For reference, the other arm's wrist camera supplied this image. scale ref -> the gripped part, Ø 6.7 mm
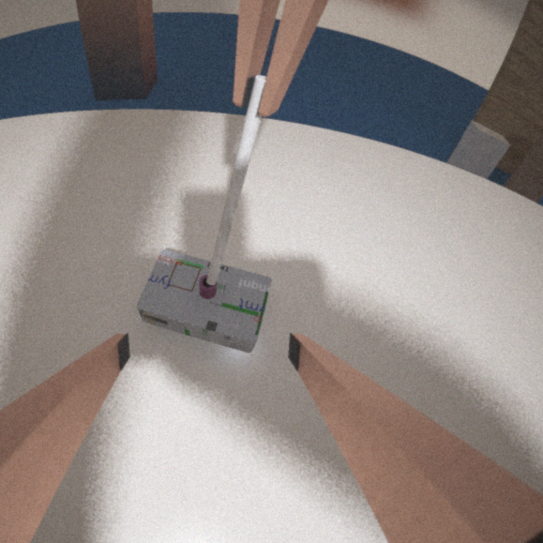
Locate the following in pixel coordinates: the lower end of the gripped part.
(211, 281)

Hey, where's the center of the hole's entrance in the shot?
(208, 282)

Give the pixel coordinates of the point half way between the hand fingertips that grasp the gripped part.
(254, 108)

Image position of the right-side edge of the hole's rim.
(213, 282)

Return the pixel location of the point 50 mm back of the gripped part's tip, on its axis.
(224, 230)

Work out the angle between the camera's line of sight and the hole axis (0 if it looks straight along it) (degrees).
30°

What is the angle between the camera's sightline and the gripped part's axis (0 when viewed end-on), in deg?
37°

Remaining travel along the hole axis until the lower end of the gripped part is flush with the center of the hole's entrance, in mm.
0.7 mm

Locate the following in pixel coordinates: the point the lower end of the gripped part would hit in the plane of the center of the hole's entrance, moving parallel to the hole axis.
(211, 281)

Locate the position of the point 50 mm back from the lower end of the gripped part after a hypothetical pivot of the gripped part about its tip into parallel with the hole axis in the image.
(213, 235)

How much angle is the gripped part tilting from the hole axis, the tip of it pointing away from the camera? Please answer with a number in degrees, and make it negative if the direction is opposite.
-6

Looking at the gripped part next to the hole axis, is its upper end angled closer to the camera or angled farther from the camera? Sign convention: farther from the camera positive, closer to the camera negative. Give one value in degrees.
6

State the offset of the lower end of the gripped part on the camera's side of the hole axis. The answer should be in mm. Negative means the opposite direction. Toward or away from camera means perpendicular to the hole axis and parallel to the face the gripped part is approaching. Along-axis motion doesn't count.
-0.6

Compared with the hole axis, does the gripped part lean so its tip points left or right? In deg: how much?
left, 7°

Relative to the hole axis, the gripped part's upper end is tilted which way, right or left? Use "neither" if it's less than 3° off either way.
right

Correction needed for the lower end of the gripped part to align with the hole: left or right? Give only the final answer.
left

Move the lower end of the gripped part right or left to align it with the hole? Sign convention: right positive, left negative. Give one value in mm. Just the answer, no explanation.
-2.3
